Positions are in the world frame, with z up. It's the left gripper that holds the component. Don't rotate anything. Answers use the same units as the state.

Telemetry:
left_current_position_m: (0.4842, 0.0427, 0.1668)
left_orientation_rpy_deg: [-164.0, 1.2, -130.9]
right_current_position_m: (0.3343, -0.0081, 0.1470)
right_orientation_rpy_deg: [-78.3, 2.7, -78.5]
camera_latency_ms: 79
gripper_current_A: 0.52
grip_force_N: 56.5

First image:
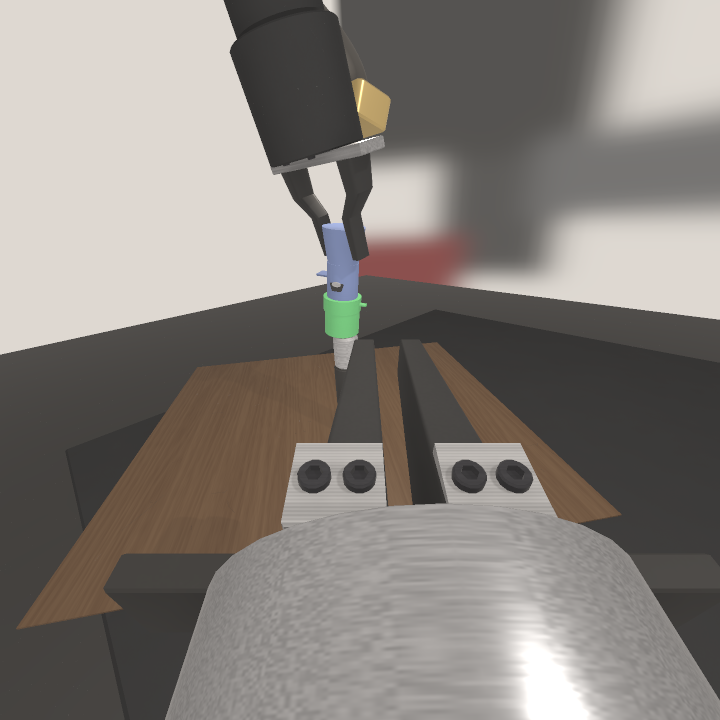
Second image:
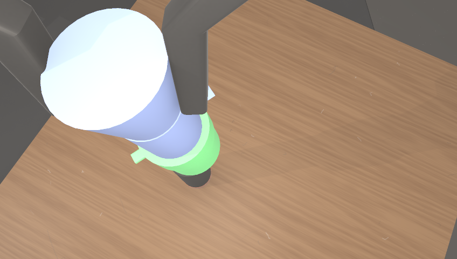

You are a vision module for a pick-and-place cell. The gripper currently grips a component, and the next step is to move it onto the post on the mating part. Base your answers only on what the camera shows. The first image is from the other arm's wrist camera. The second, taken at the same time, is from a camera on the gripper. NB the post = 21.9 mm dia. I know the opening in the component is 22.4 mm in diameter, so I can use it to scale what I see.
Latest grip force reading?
56.5 N
